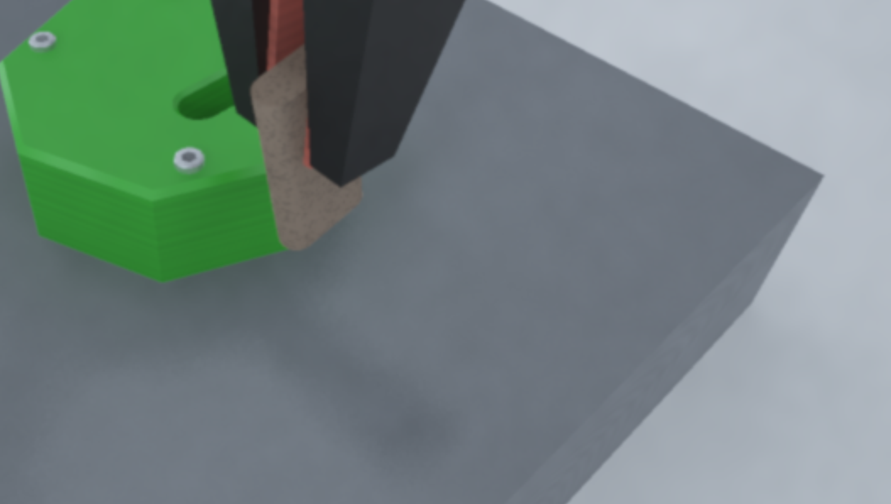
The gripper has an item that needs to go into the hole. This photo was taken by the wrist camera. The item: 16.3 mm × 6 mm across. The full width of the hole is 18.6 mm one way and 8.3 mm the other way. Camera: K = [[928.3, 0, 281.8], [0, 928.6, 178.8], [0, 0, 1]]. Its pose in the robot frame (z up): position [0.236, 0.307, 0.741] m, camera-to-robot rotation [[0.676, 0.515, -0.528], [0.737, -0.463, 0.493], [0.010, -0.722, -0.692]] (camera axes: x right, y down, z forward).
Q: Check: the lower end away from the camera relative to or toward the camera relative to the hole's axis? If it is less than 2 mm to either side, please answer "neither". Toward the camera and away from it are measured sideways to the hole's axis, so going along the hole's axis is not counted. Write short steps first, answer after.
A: Lower end at (320, 214), hole at (220, 90)
Gap along the axis ≈ 3.2 mm
Pushed straight in, it lands at (320, 228)
Its miss has a component of 136.7 px toward the camera
Scale that way ≈ 3.83 px/mm
Offset = 136.7 / 3.83 = 35.7 mm
Answer: toward
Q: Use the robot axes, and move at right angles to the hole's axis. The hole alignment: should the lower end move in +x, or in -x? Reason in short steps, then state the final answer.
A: Move right ≈ -17.3 mm, along [0.67, 0.75, 0.00]
Move away from the camera ≈ 35.6 mm, along [-0.75, 0.67, 0.00]
x: -17.3 × 0.67 + 35.6 × -0.75 = -38.3 mm
Answer: -x
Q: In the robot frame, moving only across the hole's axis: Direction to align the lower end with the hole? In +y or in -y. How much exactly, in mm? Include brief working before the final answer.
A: Move right ≈ -17.3 mm, along [0.67, 0.75, 0.00]
Move away from the camera ≈ 35.6 mm, along [-0.75, 0.67, 0.00]
y: -17.3 × 0.75 + 35.6 × 0.67 = 10.9 mm
Answer: +y, 10.9 mm
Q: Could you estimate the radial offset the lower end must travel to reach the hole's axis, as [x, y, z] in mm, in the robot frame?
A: [-38.1, 10.8, 0.0]
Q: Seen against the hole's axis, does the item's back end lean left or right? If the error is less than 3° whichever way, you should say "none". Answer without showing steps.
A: left
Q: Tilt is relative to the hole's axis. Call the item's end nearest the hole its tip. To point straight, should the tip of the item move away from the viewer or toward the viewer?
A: toward
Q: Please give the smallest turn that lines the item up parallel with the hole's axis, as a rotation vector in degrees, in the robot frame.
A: [-11, -2, 0]
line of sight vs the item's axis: 35°
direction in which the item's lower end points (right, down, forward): [0.10, 0.60, 0.79]
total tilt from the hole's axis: 11°
